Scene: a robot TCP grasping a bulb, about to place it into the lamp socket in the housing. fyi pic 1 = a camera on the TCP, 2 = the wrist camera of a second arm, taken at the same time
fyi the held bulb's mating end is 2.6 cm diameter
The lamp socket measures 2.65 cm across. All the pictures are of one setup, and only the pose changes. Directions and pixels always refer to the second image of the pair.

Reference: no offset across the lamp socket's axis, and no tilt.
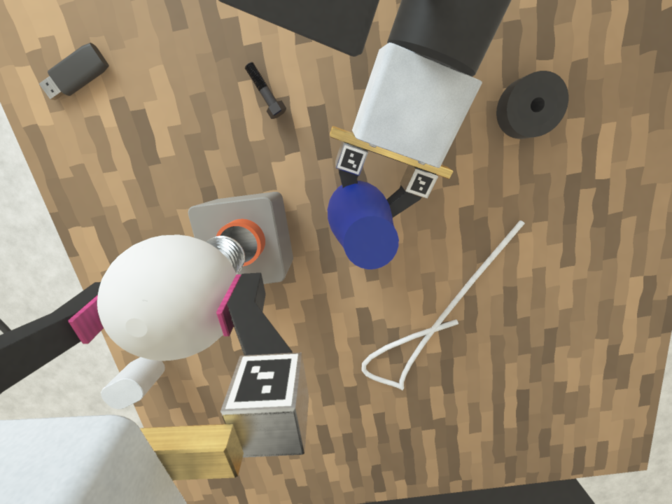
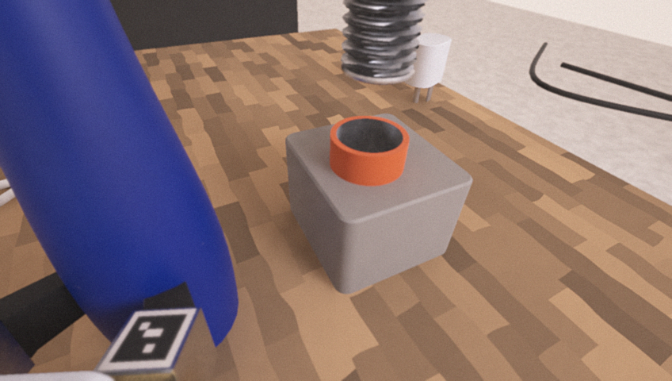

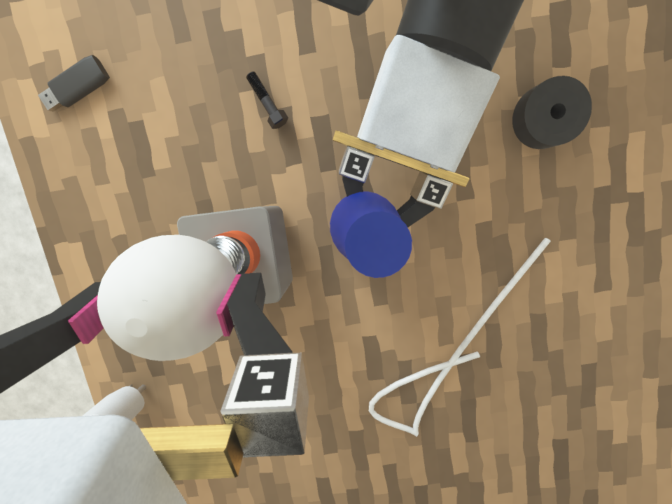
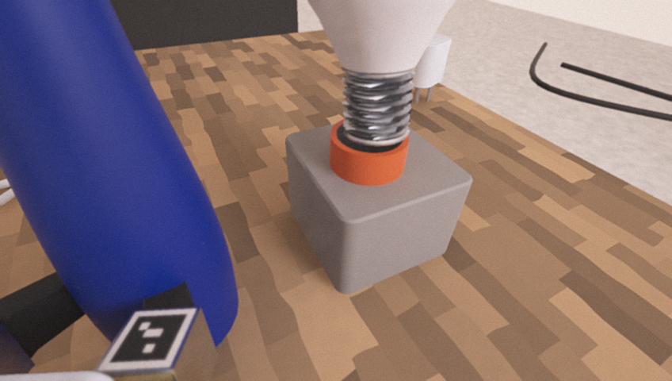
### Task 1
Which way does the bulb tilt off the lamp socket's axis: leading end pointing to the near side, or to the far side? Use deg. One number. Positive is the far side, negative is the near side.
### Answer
-5
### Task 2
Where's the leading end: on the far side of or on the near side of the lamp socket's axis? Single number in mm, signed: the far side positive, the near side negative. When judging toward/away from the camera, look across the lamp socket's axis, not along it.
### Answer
-0.9

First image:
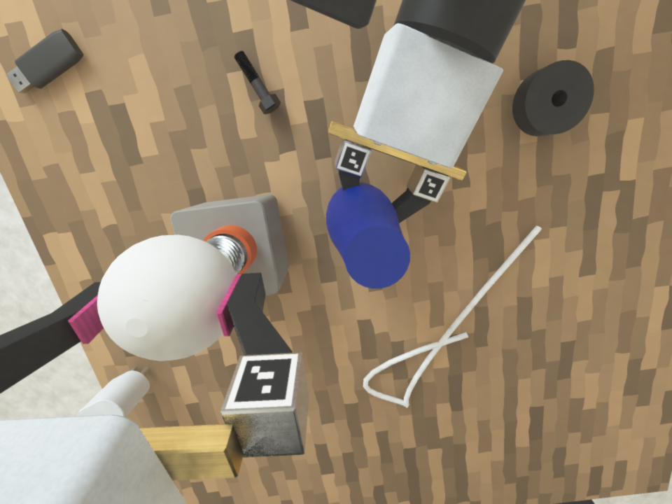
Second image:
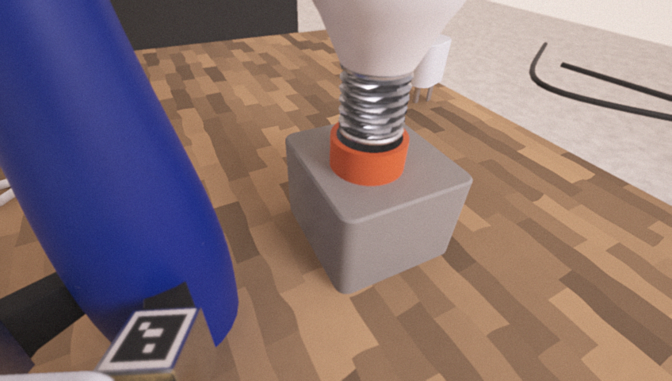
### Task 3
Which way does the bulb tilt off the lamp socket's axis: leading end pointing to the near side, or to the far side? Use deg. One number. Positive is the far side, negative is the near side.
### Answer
0
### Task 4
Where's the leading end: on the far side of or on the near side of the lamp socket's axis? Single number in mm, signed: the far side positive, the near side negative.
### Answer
0.0
